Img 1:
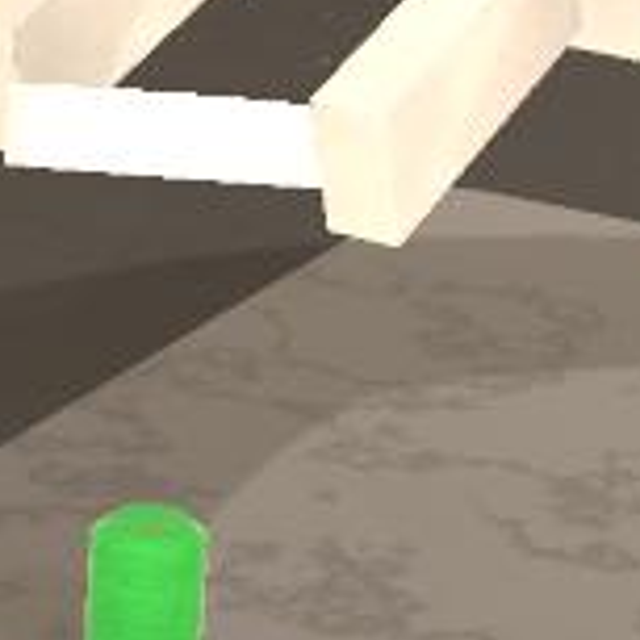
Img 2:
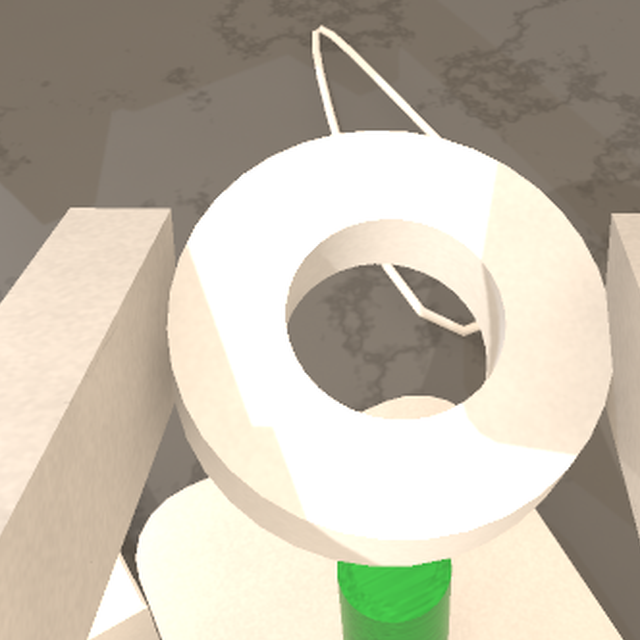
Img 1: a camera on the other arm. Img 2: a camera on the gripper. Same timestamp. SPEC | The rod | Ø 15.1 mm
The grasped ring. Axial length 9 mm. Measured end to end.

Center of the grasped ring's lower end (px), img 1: (179,177)
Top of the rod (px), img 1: (150,521)
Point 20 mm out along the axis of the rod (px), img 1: (158,375)
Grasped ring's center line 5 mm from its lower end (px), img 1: (182,136)
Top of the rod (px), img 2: (394,559)
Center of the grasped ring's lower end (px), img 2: (385,354)
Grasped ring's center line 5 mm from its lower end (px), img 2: (391,334)
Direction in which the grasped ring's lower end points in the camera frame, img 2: [-0.16, 0.52, 0.84]
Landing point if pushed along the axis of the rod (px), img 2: (391,572)
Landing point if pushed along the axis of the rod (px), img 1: (159,518)

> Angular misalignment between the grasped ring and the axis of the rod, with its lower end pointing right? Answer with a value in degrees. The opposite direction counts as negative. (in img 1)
0

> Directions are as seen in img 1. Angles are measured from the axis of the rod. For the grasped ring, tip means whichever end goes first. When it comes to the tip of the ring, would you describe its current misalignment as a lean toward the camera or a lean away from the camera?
Toward

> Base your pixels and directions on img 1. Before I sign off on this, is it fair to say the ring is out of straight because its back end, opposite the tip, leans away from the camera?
Yes

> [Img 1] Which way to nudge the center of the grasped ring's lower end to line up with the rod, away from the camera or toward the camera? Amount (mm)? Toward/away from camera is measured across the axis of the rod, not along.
Toward, 1.3 mm

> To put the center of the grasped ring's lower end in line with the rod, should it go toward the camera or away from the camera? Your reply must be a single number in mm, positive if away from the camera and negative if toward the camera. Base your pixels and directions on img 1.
-1.3

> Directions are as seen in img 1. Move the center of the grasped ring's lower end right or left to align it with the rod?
Left

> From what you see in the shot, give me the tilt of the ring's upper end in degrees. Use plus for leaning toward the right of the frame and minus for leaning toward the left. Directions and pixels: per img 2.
7°
